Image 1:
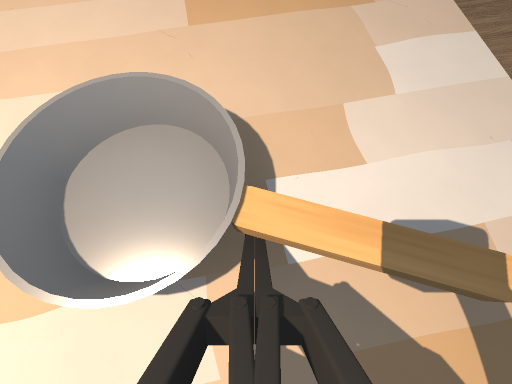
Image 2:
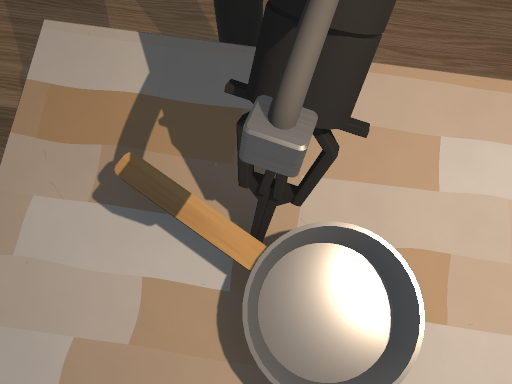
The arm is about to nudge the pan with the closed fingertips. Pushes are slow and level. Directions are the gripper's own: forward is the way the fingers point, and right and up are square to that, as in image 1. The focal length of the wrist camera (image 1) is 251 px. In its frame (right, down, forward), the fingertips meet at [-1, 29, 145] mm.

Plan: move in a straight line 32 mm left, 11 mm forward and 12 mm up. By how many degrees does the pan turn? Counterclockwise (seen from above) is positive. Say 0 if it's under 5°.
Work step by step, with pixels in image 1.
The push goes from [254, 242] to [200, 214].
In image 1, it goes mostly left.
The center of mass is at [157, 192].
The push's line passes through the center of mass.
Pushing left, through the center of mass, slides it with almost no turn.
Answer: 0

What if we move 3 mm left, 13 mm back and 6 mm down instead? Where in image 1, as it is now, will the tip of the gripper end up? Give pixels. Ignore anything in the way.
[248, 264]

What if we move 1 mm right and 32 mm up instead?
[257, 189]
